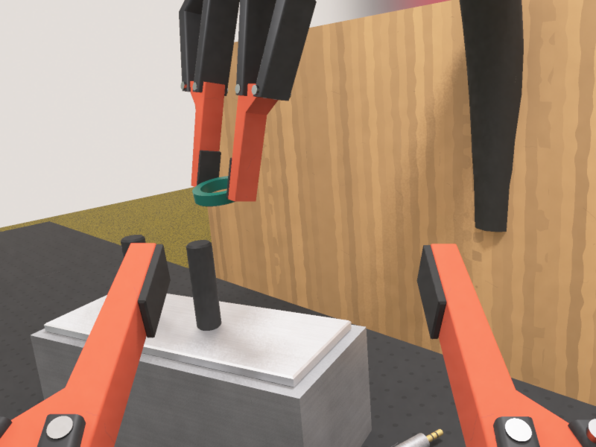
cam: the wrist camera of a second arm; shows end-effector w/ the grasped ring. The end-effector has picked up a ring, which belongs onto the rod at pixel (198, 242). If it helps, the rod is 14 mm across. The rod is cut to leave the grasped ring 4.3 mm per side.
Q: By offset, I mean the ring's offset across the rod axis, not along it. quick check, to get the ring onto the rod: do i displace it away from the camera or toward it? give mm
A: toward the camera, 9.6 mm
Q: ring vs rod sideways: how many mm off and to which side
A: 16.2 mm, right
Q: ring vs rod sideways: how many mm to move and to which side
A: 16.2 mm, left
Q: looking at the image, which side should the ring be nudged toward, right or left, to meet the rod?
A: left
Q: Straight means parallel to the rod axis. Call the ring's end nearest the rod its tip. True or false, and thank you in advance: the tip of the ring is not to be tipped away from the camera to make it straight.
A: True
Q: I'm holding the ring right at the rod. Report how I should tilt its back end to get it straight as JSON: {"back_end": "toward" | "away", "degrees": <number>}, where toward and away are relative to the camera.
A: {"back_end": "away", "degrees": 8}
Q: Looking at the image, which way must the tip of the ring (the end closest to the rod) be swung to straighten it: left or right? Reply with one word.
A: left
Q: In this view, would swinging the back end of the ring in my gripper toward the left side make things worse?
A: Yes
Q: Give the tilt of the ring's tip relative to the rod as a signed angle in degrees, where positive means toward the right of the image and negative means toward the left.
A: +6°
